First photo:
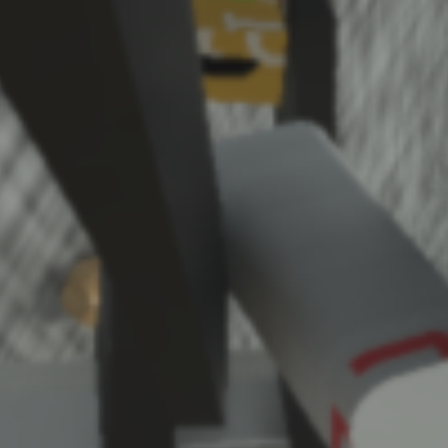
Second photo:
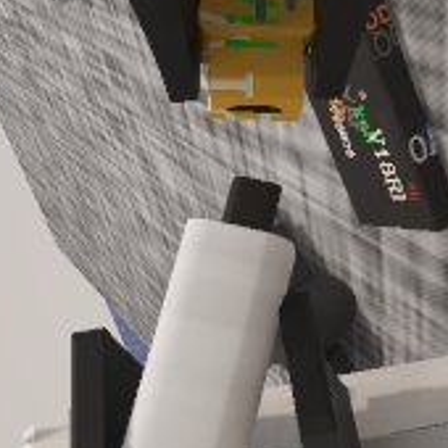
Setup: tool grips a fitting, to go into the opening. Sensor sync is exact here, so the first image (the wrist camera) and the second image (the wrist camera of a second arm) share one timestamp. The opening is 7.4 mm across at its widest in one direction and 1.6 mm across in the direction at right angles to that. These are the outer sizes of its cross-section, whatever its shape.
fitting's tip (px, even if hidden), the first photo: (230, 149)
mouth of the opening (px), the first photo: (219, 66)
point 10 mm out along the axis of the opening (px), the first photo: (230, 117)
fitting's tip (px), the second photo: (257, 180)
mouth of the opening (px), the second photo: (255, 109)
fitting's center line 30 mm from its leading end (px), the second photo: (197, 410)
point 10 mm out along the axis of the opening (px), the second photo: (256, 176)
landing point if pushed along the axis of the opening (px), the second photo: (256, 101)
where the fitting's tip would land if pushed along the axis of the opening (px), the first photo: (218, 90)
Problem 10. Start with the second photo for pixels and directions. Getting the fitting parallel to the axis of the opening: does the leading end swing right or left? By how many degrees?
left, 14.6°
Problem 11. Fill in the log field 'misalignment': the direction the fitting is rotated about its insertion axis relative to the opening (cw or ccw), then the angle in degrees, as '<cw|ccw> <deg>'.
ccw 9.2
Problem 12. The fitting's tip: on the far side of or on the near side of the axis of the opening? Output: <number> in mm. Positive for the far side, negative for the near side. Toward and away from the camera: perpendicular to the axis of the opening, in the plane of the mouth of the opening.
-2.3
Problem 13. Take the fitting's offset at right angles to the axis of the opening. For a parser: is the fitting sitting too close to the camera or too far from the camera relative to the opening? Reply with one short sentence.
It is too close to the camera.
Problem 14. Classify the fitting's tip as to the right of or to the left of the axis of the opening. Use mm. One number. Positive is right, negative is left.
0.2
